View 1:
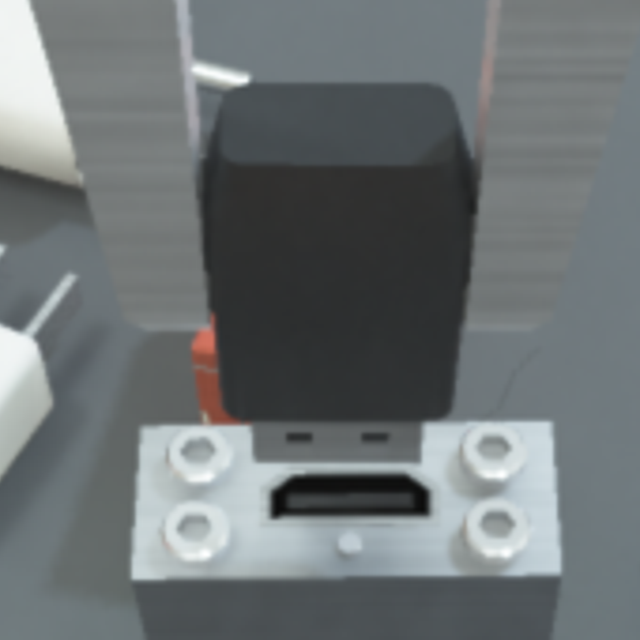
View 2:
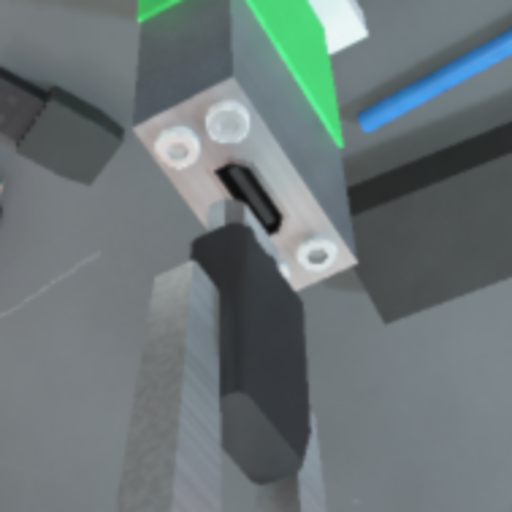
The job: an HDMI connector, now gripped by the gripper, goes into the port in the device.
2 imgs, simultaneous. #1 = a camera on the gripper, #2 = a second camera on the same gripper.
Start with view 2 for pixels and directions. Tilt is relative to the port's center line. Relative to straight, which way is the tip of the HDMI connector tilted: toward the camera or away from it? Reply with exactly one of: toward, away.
toward

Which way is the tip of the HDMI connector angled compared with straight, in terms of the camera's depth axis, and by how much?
Toward the camera, 2°

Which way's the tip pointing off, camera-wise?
Toward the camera.

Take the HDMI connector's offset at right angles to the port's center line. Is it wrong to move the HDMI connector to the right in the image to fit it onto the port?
No
